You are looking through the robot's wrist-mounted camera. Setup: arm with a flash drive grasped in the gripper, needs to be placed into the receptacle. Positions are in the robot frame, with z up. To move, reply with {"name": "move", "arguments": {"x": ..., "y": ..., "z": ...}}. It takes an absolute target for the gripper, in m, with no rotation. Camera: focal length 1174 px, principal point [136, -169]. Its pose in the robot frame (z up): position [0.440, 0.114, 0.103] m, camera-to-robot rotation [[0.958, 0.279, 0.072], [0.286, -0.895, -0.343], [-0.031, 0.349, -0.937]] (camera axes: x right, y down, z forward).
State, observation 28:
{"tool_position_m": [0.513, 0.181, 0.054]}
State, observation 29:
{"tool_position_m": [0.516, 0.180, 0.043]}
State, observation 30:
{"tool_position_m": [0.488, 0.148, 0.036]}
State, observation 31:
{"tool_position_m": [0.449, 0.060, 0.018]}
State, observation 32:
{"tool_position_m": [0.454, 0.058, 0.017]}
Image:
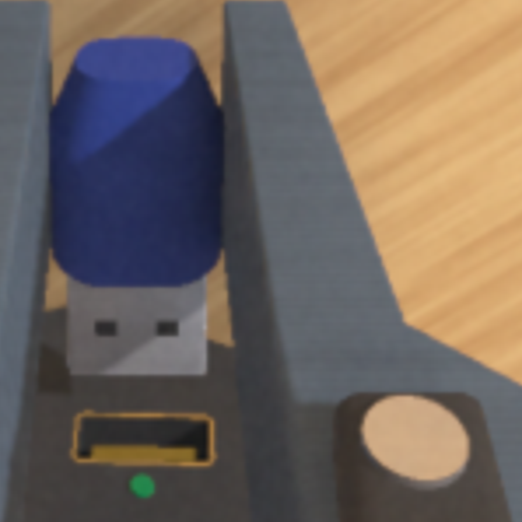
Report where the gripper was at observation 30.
[0.488, 0.148, 0.036]
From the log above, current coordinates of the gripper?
[0.454, 0.058, 0.017]
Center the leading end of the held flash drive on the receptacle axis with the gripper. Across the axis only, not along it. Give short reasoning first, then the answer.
Now at [0.454, 0.058, 0.017]
Move by [0.001, 0.000, -0.001]
x: 0.454 + 0.001 = 0.455
y: 0.058 + 0.000 = 0.058
z: 0.017 - 0.001 = 0.016
Final answer: {"name": "move", "arguments": {"x": 0.455, "y": 0.058, "z": 0.016}}
